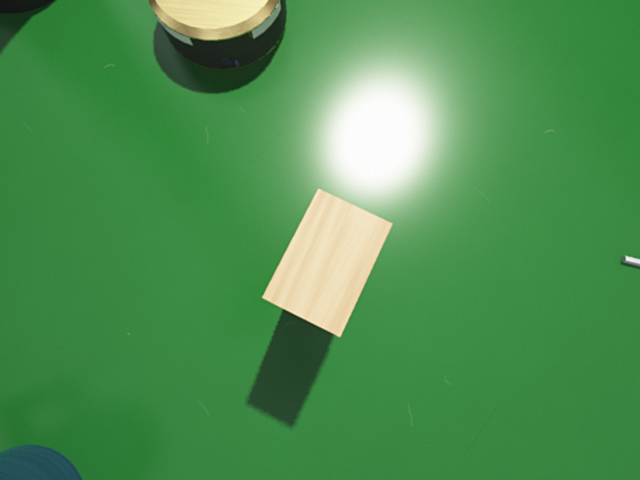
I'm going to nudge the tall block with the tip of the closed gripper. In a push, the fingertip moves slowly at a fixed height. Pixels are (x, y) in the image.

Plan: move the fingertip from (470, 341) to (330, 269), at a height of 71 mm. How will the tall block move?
It starts to tip over.
